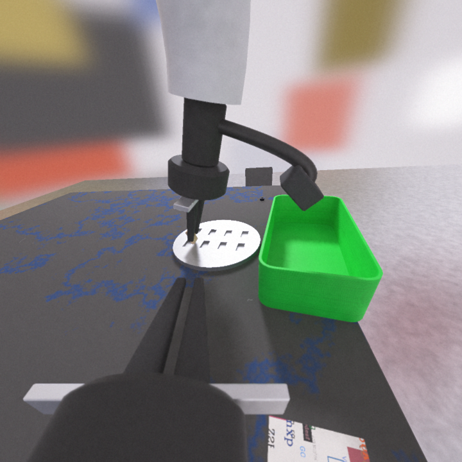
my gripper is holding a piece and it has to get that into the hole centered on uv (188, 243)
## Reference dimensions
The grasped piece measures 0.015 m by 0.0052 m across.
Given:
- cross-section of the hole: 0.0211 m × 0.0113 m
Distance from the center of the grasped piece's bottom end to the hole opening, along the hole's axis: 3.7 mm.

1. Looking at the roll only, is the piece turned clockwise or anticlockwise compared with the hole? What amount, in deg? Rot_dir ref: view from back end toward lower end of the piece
Can't tell exactly from this view: somewhere between 32° clockwise and 15° anticlockwise. I'd look again from closer, or from another side.
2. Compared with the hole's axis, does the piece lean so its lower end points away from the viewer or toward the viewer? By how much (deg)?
Hard to tell from this view: probably between 29° toward and 0°. A closer look or another angle would help.
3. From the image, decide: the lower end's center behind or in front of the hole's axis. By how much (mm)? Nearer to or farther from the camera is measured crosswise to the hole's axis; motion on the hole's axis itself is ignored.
Hard to tell from this view: somewhere between 13 mm in front and 1 mm behind. I'd look again from closer, or from another side.
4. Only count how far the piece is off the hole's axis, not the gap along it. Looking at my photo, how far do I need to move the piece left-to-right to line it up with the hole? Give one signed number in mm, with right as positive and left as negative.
-11 mm
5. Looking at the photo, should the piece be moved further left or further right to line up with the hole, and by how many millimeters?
Further left, 11 mm
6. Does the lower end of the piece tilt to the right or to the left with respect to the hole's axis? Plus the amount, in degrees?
Can't tell exactly from this view: probably between 8° right and 37° right. A closer look or another angle would help.
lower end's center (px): (195, 241)
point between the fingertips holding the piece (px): (193, 236)
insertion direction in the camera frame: [0.07, 0.85, 0.52]
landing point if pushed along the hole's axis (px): (195, 243)
